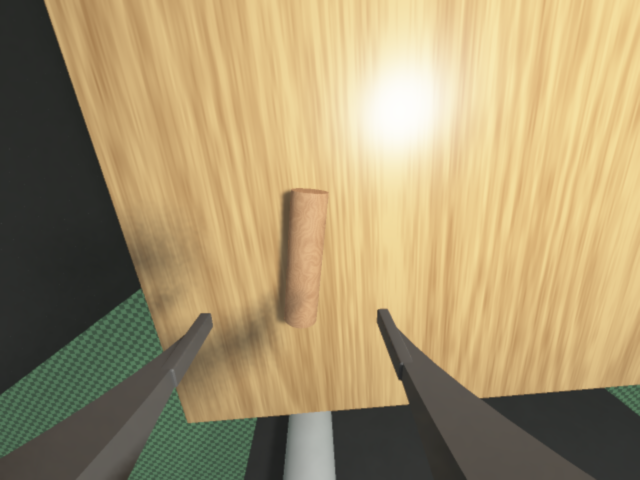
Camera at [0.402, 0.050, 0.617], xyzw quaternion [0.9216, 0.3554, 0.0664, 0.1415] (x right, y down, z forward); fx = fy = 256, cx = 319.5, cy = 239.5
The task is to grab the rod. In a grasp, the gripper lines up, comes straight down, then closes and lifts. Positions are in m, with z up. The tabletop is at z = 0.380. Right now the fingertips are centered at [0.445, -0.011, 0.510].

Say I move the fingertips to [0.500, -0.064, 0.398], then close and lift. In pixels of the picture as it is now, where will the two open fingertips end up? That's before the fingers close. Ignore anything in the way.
[269, 317] and [350, 315]

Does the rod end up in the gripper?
Yes.

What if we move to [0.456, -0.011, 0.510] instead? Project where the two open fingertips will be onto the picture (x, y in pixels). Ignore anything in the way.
[230, 331] and [391, 327]

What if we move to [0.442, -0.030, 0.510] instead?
[184, 339] and [344, 335]

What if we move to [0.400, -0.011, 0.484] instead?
[161, 243] and [308, 240]

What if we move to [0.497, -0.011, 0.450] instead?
[299, 310] and [405, 308]
